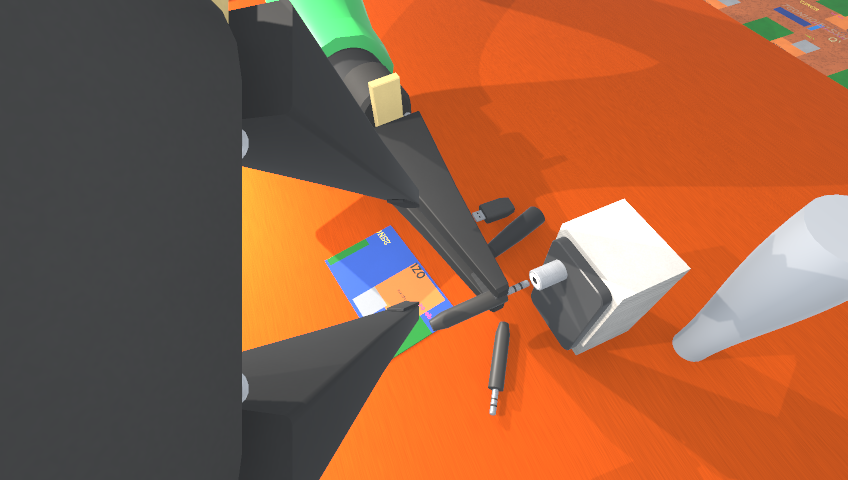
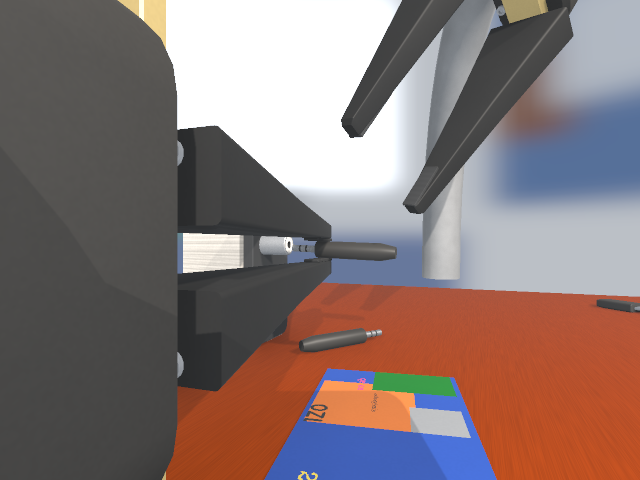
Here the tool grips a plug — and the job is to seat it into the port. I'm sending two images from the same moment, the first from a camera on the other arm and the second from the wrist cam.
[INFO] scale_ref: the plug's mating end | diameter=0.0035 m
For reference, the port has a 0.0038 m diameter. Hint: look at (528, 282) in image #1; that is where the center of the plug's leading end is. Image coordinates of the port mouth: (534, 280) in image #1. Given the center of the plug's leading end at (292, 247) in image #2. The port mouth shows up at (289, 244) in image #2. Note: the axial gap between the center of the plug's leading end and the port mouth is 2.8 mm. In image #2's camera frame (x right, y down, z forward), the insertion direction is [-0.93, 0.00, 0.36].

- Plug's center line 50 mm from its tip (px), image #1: (438, 322)
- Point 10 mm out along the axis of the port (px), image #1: (517, 288)
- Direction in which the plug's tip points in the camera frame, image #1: [0.92, -0.38, 0.13]
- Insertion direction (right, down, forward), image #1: [0.92, -0.36, 0.17]
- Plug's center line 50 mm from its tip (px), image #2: (387, 252)
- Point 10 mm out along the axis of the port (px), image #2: (306, 244)
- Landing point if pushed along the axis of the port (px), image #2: (288, 247)
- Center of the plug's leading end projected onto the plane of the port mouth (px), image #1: (533, 280)
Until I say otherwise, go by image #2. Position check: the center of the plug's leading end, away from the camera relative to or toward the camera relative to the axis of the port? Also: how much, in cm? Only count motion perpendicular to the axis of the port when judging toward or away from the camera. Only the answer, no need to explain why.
Toward, 0.11 cm
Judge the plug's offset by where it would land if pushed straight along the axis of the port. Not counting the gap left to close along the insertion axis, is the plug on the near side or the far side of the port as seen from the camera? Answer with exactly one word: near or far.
near
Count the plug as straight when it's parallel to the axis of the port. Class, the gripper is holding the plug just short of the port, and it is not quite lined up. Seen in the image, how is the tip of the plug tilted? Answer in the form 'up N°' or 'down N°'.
up 2°
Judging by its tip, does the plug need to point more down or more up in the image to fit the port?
down
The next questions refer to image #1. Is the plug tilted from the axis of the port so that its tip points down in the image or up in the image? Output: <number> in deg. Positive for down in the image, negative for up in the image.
-1
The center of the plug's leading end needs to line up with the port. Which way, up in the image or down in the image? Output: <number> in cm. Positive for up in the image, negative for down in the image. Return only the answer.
-0.04
